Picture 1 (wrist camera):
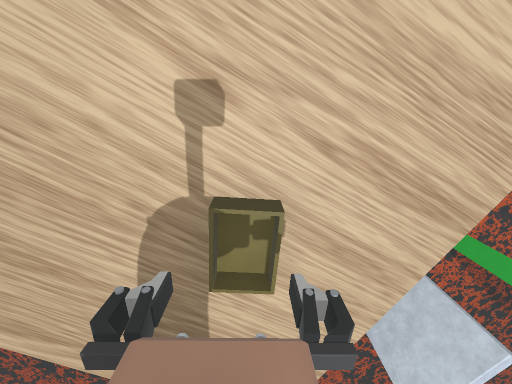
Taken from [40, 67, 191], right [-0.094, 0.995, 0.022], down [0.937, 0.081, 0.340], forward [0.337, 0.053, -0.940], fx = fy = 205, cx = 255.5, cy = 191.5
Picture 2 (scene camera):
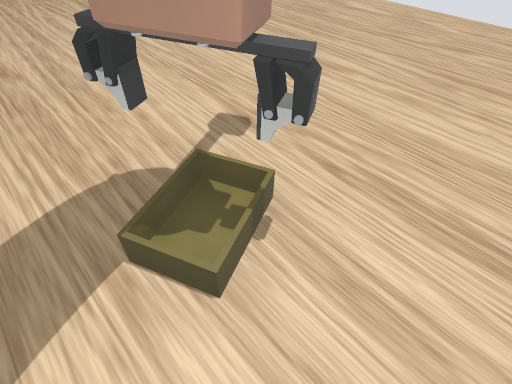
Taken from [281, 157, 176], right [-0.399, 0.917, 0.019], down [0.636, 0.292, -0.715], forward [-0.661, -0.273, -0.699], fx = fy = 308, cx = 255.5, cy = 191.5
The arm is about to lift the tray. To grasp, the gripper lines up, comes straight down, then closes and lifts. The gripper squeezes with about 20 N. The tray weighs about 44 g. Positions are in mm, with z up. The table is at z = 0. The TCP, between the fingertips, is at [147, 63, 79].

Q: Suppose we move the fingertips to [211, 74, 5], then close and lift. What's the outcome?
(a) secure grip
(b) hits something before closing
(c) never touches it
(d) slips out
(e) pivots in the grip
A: a

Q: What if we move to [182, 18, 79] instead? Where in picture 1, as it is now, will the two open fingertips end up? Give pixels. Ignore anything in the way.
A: [111, 316] and [222, 317]

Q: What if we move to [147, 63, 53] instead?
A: [184, 257] and [284, 259]

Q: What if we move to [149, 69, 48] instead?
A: [193, 255] and [289, 257]

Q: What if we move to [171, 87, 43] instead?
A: [215, 273] and [304, 275]

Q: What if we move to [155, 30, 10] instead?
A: [163, 234] and [243, 236]

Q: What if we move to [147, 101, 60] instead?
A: [231, 265] and [332, 267]

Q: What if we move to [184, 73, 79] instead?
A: [188, 321] and [295, 322]

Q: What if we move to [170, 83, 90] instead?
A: [199, 322] and [316, 323]
